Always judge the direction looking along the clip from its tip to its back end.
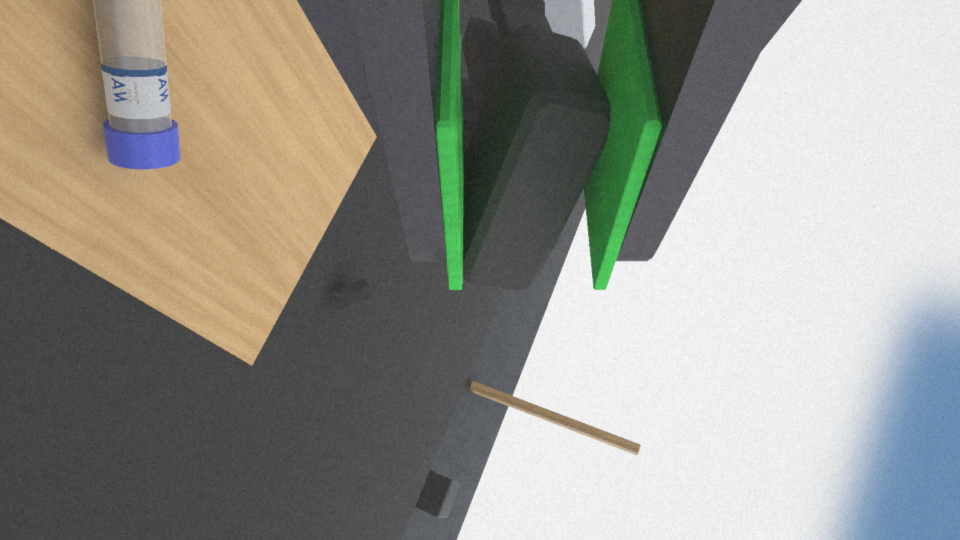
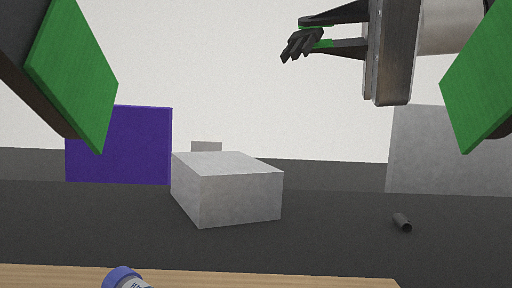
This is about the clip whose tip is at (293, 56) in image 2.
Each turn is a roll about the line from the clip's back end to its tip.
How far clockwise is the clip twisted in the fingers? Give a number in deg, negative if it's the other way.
-18
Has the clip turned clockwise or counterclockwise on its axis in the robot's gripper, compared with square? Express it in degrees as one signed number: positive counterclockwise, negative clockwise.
18
